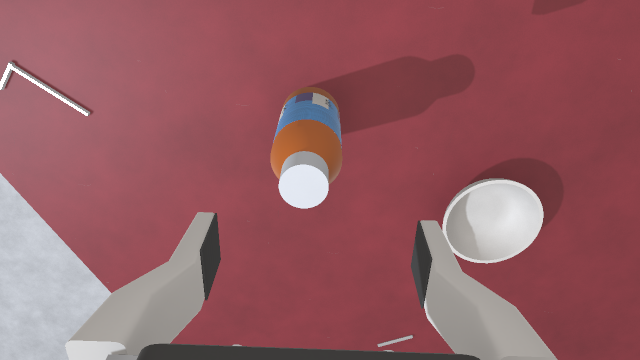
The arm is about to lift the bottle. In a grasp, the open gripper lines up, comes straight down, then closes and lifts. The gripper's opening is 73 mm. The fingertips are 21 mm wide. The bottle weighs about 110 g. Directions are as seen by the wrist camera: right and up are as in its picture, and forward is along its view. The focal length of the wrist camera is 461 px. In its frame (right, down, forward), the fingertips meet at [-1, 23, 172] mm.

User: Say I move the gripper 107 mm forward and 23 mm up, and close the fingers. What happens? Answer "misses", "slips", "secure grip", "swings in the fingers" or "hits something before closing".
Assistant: secure grip

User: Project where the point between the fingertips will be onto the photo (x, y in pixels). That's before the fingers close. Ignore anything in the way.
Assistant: [318, 179]

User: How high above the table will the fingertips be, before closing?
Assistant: 96 mm

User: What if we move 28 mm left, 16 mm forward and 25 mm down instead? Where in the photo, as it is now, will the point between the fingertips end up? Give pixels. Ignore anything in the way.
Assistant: [247, 295]

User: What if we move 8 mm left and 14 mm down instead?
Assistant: [294, 277]
